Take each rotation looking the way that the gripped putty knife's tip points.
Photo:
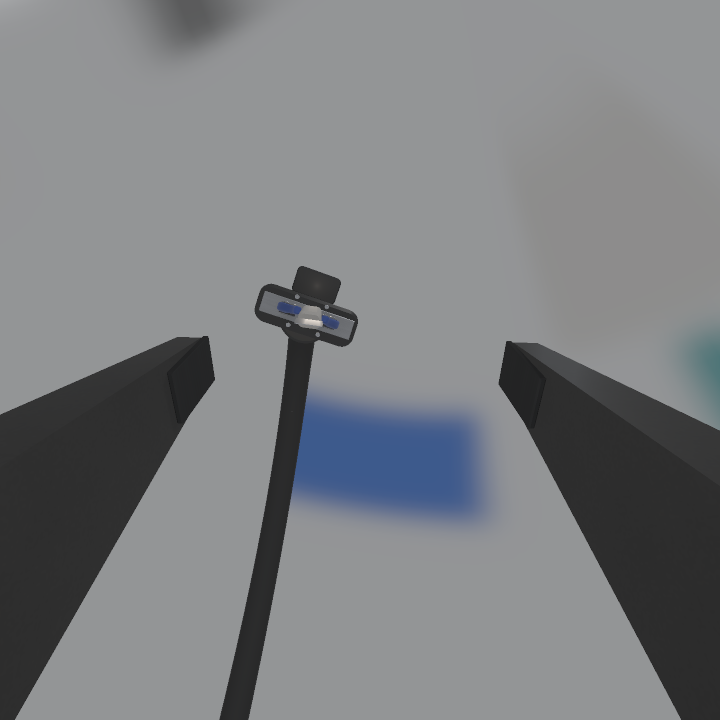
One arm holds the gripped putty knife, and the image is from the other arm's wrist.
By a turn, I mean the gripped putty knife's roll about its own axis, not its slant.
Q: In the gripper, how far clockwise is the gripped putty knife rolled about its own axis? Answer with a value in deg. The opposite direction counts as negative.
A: +11
